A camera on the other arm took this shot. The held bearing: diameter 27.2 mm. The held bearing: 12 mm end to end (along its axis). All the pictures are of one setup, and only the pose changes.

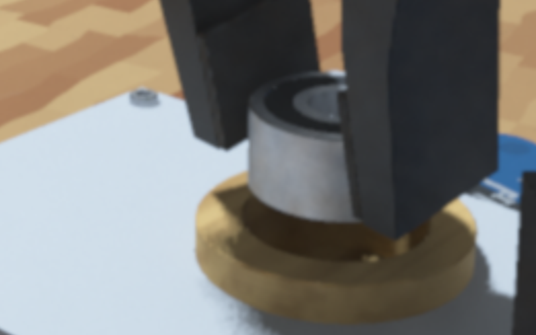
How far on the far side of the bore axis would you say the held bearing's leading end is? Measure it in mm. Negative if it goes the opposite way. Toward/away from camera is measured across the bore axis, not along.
0.0
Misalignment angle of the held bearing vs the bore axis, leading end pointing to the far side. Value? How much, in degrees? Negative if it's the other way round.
0
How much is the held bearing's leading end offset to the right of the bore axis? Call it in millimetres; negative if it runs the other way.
0.0
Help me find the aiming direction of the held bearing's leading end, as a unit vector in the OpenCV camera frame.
[-0.01, 0.90, 0.44]
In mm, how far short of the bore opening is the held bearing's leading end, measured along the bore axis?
6.0 mm

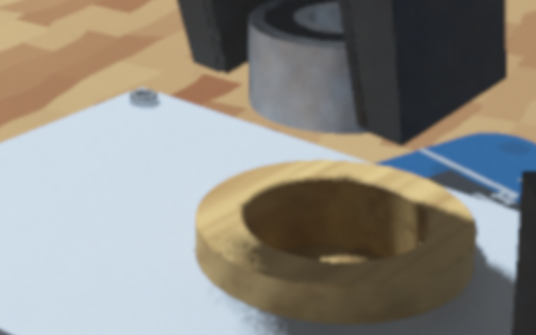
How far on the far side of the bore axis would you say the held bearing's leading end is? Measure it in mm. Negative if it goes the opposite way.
0.2
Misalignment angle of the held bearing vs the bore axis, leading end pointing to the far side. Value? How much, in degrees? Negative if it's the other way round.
-1
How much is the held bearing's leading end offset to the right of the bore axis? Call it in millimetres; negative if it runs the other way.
-0.2
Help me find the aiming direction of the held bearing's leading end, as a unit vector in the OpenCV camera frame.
[0.01, 0.91, 0.42]
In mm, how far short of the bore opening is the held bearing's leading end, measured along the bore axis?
18.9 mm

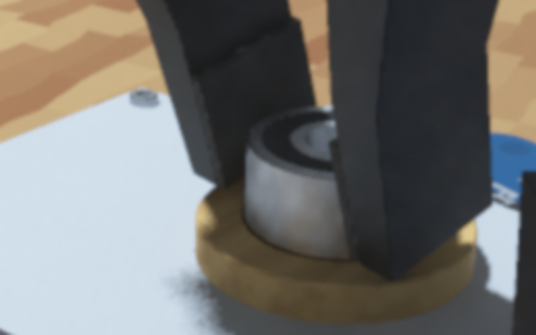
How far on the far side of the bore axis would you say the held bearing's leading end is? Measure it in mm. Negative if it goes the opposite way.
-0.1
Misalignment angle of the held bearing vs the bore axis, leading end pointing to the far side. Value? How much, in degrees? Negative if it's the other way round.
0
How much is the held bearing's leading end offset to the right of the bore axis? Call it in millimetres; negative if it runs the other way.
-0.1
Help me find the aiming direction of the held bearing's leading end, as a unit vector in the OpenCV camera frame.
[-0.01, 0.90, 0.44]
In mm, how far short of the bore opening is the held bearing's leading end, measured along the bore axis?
0.2 mm

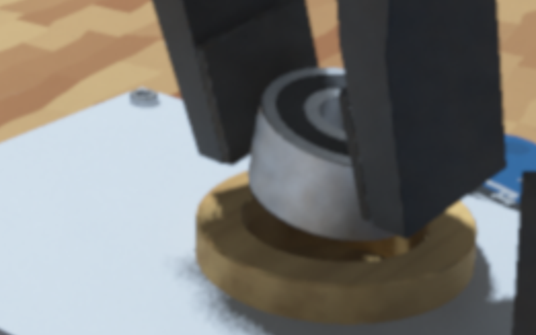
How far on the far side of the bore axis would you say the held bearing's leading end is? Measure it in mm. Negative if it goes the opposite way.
-0.1
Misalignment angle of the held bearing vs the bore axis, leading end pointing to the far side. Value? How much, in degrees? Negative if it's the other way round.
8
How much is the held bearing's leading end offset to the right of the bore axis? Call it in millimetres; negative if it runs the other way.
-0.1
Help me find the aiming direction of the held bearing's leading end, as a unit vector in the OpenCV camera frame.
[-0.14, 0.81, 0.58]
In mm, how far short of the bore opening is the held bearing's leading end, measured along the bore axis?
5.3 mm

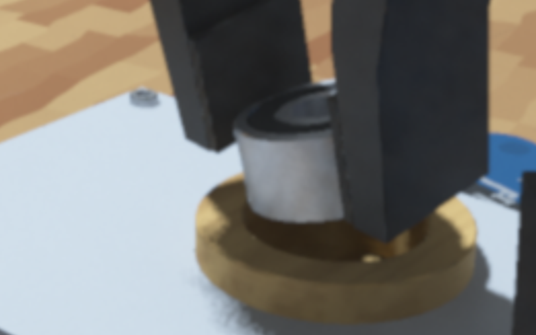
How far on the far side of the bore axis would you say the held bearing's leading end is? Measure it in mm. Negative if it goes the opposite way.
-0.1
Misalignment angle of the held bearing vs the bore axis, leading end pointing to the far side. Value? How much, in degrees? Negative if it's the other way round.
-4
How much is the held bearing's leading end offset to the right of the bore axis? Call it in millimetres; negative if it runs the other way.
0.1
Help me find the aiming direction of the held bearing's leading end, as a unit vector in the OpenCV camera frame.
[0.20, 0.92, 0.34]
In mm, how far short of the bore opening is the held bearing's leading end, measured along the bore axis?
5.4 mm
